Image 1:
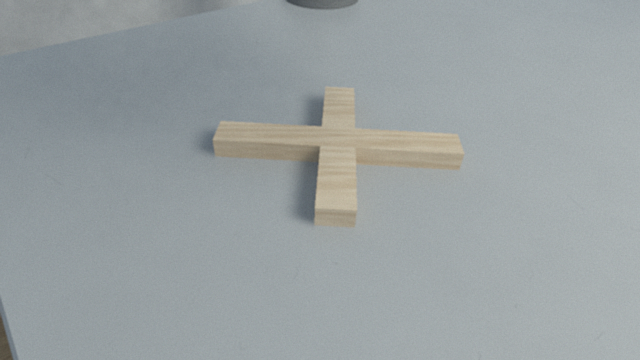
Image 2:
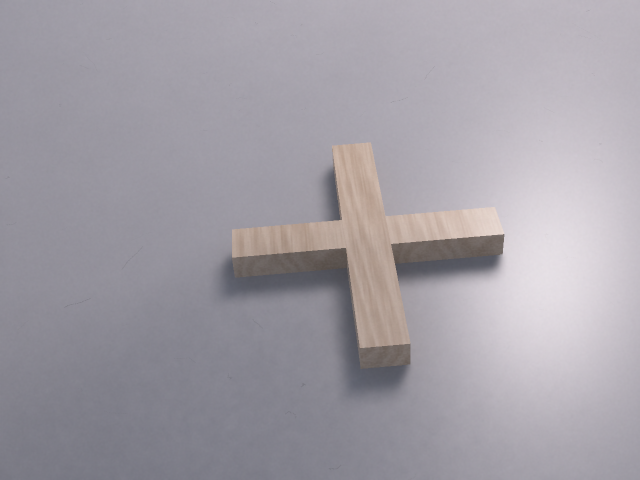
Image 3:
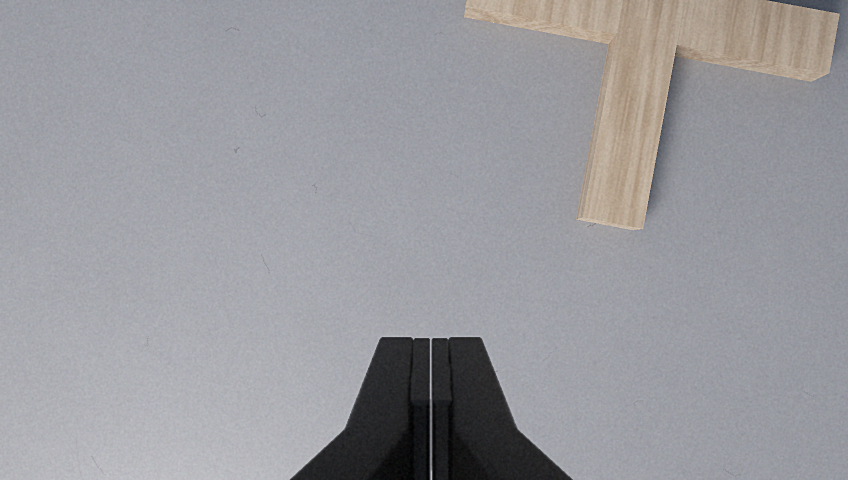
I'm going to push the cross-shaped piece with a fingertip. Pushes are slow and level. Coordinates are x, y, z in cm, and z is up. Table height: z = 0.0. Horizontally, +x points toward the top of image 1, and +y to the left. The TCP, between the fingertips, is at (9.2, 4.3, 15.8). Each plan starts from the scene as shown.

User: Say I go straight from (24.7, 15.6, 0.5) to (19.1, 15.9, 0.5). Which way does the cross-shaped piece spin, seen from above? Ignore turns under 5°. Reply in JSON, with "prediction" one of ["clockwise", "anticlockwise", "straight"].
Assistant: {"prediction": "straight"}

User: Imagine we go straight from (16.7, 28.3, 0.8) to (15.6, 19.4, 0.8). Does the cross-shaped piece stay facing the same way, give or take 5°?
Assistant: Yes.

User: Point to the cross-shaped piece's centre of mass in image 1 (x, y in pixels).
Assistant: (337, 145)
